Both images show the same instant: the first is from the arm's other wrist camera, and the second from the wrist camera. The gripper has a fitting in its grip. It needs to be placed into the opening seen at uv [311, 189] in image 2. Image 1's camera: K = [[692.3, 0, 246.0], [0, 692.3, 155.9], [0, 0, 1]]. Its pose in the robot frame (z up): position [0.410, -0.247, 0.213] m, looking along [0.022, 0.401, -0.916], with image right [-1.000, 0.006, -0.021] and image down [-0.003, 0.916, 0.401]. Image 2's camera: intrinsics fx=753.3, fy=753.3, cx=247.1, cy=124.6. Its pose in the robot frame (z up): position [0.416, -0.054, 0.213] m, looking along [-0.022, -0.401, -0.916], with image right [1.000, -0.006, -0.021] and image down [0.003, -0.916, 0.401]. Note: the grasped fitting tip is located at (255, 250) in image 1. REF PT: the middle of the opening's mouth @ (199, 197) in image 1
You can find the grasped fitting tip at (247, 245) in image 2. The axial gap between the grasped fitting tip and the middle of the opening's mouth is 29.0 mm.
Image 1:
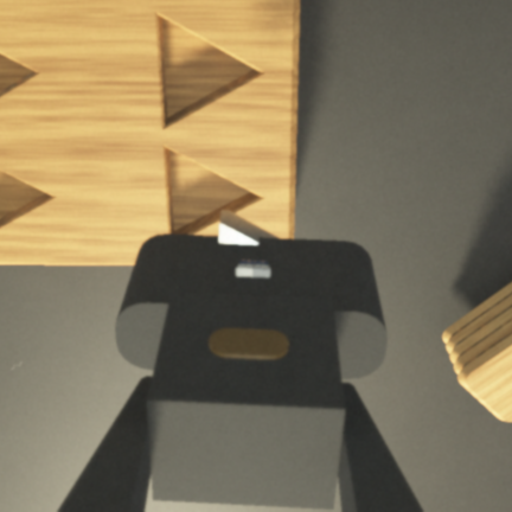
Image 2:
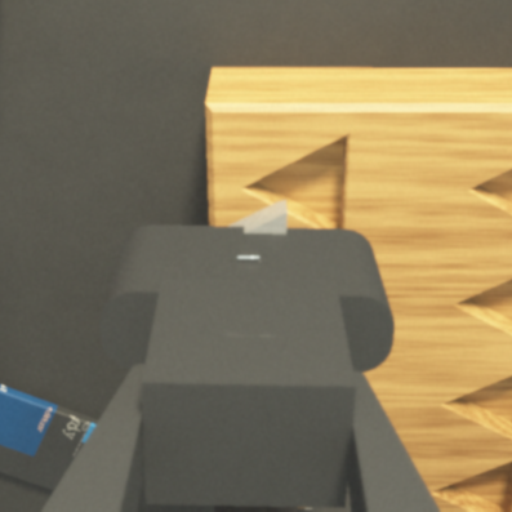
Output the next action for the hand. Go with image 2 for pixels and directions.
Tilt the fitting's tail end 2.6 deg away from the camera, pivoting on its tip. Shift the fitting 17 mm right and 1 mm away from the camera. Then push it straight in.
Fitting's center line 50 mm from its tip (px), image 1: (247, 396)
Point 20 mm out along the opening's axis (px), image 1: (193, 231)
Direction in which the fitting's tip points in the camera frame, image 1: [0.04, -0.44, 0.90]
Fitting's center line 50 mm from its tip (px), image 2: (247, 387)
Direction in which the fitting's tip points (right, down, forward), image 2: [0.00, -0.36, 0.93]
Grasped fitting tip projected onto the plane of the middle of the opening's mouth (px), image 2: (249, 187)
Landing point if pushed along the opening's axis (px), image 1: (256, 199)
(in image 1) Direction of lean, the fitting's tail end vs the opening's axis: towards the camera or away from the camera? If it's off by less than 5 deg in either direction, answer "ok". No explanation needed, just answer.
ok
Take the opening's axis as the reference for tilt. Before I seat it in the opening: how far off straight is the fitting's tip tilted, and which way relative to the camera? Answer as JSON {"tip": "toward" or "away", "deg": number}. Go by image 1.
{"tip": "toward", "deg": 2.8}
